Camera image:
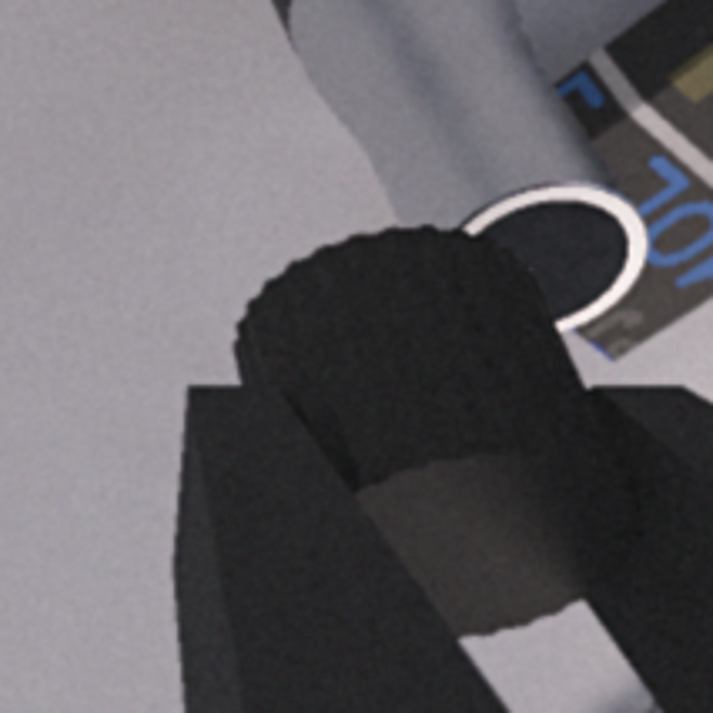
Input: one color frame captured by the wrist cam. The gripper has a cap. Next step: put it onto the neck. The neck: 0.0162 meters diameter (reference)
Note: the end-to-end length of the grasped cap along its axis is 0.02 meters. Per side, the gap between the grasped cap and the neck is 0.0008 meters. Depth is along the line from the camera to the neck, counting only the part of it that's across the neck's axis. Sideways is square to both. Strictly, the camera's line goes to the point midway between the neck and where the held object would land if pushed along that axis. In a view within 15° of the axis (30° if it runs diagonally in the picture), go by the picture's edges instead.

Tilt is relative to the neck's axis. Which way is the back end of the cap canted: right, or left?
It's canted left.

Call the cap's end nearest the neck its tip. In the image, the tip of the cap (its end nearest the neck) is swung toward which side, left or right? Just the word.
right

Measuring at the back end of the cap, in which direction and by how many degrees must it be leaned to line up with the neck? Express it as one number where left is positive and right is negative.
-3°

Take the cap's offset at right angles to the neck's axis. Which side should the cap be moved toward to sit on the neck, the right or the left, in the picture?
right

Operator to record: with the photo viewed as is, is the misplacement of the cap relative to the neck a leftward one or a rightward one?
Leftward

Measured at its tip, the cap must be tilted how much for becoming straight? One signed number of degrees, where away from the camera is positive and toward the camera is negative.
+6°

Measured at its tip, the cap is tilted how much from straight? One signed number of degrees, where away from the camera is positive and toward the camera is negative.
-6°

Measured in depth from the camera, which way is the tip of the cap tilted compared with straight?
Toward the camera

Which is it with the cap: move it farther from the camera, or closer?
Move it farther from the camera, 8.1 mm.

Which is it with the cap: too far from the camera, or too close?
Too close to the camera, 8.1 mm.

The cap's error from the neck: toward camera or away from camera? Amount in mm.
Toward camera, 8.1 mm.
